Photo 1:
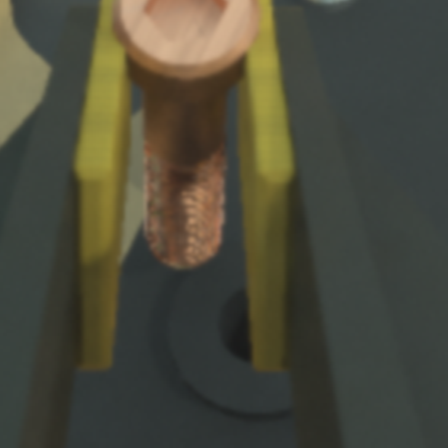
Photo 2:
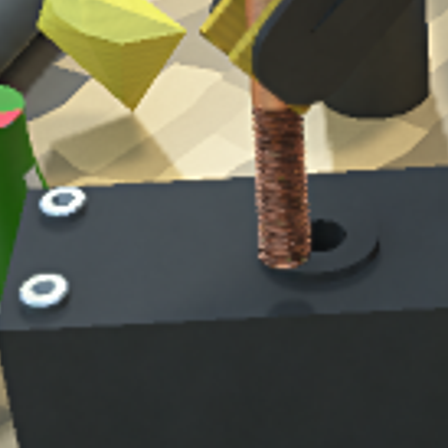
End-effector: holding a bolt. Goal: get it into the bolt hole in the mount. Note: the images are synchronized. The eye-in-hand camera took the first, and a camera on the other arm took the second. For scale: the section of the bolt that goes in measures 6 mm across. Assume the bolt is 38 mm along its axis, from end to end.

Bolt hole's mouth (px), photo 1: (260, 323)
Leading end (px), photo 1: (183, 234)
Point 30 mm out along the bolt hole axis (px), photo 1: (213, 131)
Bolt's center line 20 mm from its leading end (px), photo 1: (184, 128)
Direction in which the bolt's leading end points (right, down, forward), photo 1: [0.01, 0.50, 0.86]
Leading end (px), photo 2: (285, 257)
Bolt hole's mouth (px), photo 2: (318, 236)
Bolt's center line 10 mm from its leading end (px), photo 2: (281, 180)
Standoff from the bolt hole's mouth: 0.29 cm
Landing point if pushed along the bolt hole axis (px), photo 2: (287, 277)
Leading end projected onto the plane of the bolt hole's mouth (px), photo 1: (188, 251)
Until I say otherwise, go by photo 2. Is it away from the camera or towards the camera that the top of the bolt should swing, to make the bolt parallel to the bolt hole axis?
Towards
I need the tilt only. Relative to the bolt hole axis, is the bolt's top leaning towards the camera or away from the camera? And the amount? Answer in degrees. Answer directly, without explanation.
9 degrees away
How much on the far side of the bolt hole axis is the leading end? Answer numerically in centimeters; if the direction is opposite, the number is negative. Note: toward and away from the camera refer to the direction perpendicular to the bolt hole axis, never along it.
-0.77
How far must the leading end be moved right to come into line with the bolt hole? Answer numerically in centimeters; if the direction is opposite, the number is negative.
0.42
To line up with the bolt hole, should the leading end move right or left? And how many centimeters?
0.42 cm right
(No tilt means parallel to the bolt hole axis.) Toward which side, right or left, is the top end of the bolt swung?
right
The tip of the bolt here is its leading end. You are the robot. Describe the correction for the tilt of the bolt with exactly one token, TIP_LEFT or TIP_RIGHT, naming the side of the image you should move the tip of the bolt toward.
TIP_RIGHT
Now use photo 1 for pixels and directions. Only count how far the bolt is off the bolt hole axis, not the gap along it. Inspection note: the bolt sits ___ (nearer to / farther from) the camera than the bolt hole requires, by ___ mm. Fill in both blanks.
Farther from, 7.8 mm
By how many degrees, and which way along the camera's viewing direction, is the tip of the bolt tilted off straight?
7° away from the camera
